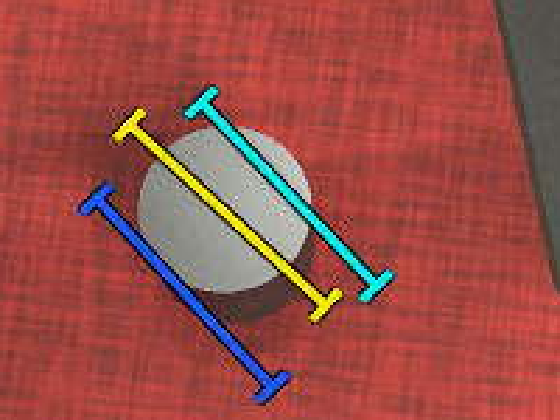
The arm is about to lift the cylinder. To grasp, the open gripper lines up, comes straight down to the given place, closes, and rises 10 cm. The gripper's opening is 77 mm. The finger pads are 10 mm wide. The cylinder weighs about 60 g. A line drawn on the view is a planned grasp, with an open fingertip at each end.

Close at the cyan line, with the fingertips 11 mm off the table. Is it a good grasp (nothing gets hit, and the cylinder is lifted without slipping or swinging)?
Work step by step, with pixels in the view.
Open fingertips: (201, 102) and (376, 286)
Way in: clear.
The fingers overlap it by 26 mm from their tips.
They meet a corner or a slope.
That's too steep for friction to hold.
Answer: No
